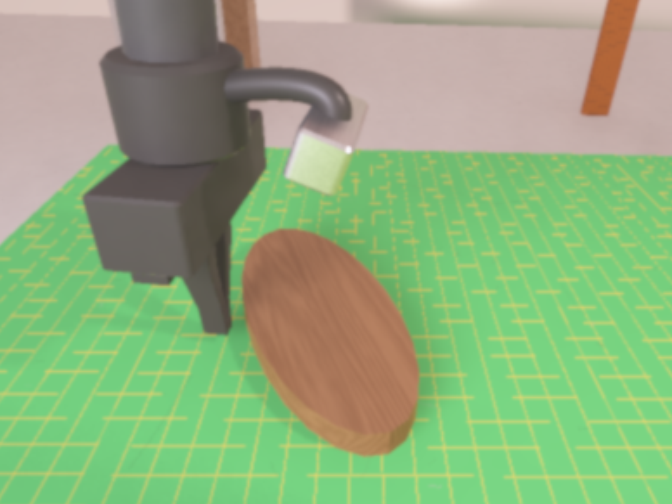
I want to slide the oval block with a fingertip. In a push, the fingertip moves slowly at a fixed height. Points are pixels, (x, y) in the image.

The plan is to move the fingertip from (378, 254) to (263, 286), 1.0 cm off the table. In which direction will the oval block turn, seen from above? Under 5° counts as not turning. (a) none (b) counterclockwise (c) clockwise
b
